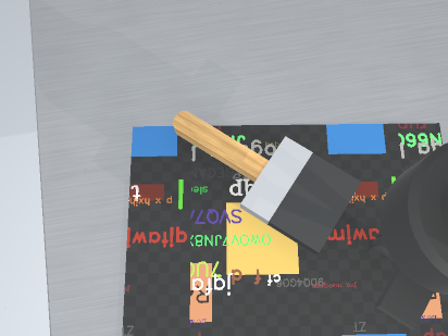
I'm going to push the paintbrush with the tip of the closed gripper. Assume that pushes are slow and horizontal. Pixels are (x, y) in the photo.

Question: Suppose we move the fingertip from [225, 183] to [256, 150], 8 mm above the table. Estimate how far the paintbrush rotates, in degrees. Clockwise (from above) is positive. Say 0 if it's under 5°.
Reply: 23
